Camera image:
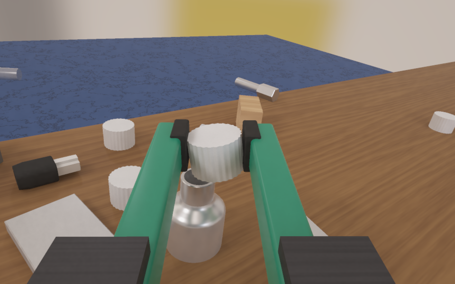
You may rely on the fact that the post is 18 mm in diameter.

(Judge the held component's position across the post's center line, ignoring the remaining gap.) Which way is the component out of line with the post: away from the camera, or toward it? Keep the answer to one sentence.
It is out of line toward the camera.
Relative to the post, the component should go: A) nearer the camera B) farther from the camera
B
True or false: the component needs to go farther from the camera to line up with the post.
True
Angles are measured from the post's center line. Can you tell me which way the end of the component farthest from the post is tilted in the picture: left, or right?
Left
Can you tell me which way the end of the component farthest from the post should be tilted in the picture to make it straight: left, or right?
Right
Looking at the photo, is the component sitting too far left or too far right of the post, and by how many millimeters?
Too far right, 9.3 mm
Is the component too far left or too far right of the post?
right
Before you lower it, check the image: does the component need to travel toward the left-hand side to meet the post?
Yes
